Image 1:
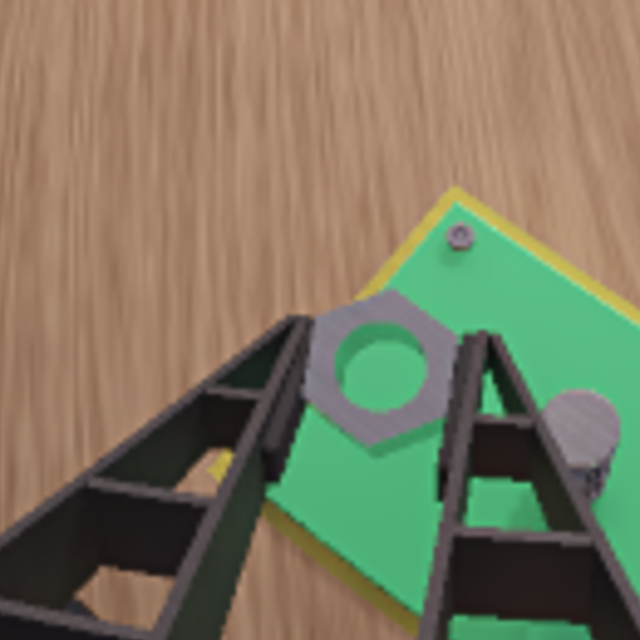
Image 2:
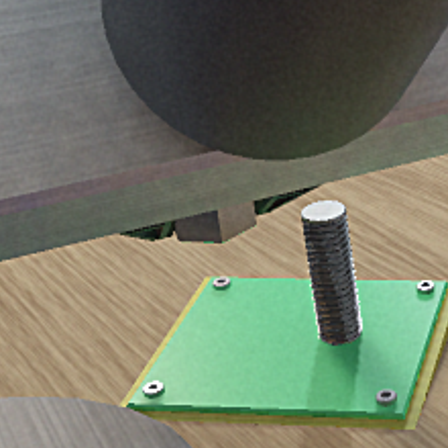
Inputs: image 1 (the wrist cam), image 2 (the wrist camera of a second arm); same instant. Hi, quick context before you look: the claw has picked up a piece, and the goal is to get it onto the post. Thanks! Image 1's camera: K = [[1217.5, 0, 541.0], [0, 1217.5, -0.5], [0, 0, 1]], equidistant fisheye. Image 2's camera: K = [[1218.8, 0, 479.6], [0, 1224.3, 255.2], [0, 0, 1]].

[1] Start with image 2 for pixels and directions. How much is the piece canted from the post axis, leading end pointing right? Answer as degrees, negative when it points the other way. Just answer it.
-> -1.5
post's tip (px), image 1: x=578, y=427
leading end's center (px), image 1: x=387, y=383
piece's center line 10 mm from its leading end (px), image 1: x=380, y=366
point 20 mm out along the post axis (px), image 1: x=584, y=391
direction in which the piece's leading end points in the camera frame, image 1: [-0.03, 0.52, 0.85]
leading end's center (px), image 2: x=213, y=224
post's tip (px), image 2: x=323, y=210
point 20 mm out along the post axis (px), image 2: x=312, y=137
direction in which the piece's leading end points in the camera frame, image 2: [0.03, 0.86, 0.50]
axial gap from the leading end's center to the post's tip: 0.2 cm
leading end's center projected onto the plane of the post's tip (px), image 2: x=214, y=230
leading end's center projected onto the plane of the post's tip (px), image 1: x=388, y=386
